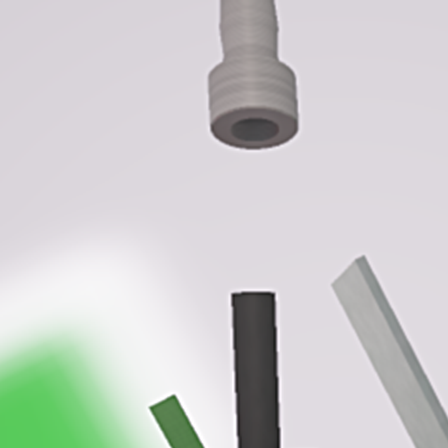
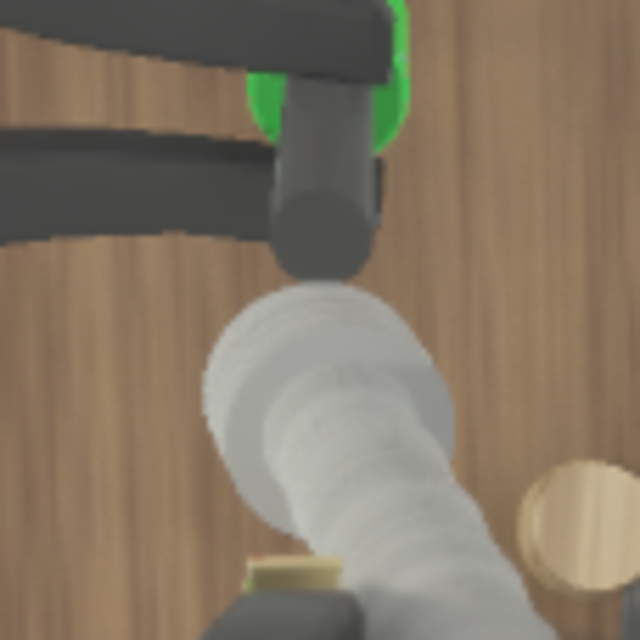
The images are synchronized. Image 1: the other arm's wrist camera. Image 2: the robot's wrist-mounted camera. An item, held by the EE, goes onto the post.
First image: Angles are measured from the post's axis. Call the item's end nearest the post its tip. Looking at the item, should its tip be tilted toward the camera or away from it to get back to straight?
away

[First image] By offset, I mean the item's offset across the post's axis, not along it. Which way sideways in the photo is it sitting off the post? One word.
right

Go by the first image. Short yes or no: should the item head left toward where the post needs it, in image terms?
Yes
